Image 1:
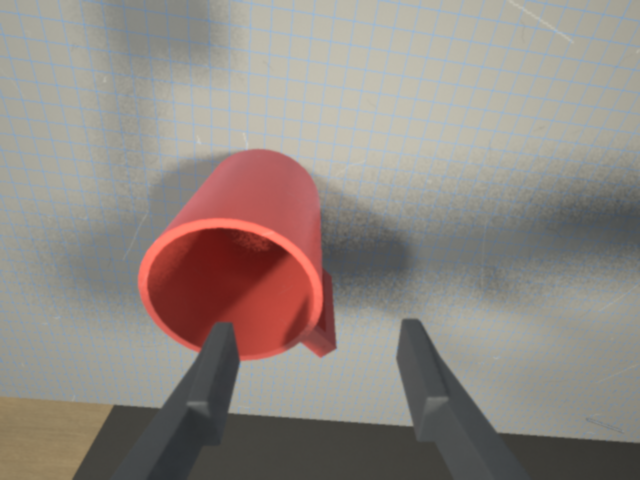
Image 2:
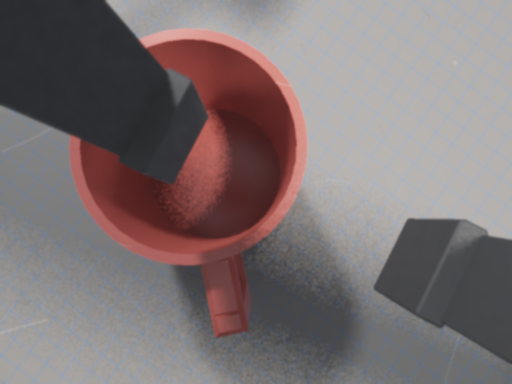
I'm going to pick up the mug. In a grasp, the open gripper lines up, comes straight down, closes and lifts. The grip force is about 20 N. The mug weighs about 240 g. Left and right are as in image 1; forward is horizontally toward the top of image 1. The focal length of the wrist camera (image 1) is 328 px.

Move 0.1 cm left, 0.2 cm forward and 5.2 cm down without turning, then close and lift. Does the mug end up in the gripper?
Yes

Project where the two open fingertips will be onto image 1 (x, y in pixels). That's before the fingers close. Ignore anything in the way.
(256, 262) and (375, 259)

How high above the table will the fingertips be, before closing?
7.0 cm

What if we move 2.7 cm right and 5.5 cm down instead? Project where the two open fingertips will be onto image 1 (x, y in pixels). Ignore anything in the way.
(309, 261) and (427, 259)

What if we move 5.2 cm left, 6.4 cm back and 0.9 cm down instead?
(153, 417) and (276, 415)

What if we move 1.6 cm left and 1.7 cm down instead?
(207, 311) and (351, 309)

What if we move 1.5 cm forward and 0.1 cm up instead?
(231, 313) and (404, 310)

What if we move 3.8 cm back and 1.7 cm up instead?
(240, 442) and (396, 439)

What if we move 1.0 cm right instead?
(264, 342) and (425, 339)

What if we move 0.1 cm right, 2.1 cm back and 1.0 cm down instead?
(249, 357) and (389, 354)

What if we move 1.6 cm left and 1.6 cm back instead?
(203, 370) and (355, 367)
